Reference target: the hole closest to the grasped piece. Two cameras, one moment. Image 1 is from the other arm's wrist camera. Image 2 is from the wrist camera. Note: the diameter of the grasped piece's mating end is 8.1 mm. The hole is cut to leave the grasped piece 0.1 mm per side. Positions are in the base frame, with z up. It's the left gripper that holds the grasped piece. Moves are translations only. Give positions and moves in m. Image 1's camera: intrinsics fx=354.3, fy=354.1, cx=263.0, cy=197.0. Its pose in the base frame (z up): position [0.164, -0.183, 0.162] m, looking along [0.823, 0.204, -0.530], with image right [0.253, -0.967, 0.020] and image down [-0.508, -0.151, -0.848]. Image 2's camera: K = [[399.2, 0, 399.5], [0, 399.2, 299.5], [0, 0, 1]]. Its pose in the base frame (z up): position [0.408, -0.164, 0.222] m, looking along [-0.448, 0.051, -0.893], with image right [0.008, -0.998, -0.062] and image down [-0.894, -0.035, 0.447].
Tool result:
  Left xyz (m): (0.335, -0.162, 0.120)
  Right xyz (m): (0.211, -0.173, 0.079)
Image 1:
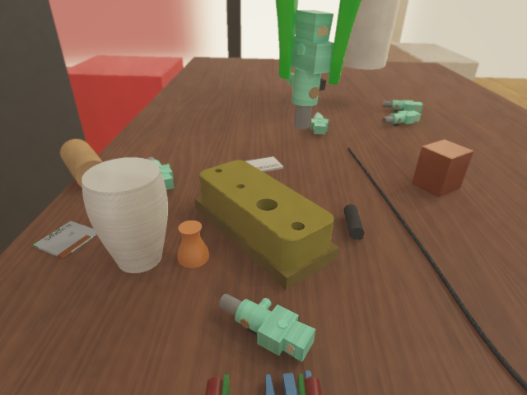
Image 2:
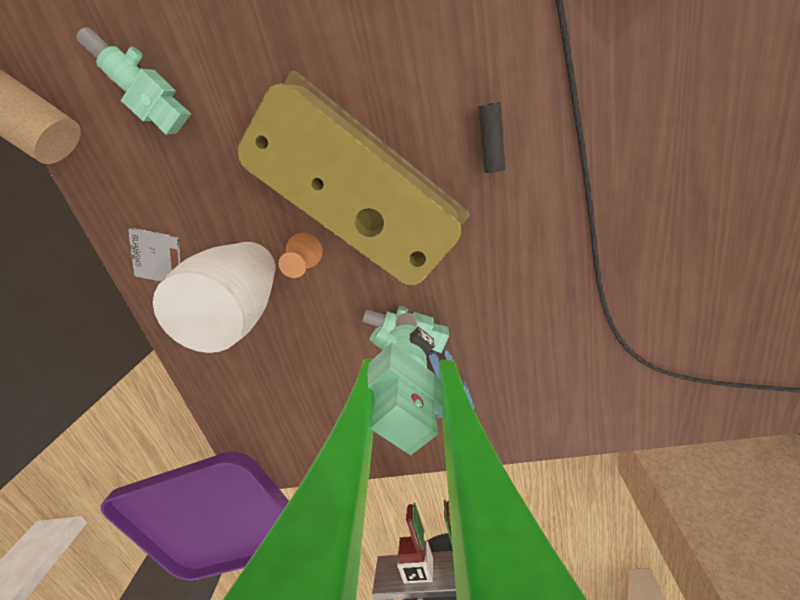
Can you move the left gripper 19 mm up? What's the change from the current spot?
(0.000, 0.000, 0.019)
